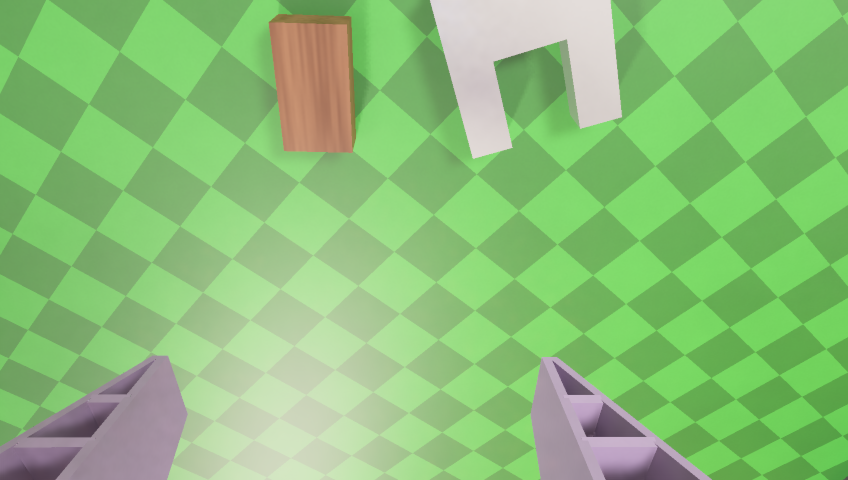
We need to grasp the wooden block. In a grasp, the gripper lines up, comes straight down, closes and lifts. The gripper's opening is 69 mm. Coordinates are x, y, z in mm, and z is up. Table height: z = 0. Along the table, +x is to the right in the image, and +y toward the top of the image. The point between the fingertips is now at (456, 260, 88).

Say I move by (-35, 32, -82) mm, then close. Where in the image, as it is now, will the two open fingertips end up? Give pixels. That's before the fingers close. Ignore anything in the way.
(133, 89) and (373, 93)

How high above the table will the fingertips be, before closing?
5 mm

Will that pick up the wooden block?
Yes

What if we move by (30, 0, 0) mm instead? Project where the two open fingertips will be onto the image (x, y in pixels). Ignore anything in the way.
(333, 384) and (687, 385)
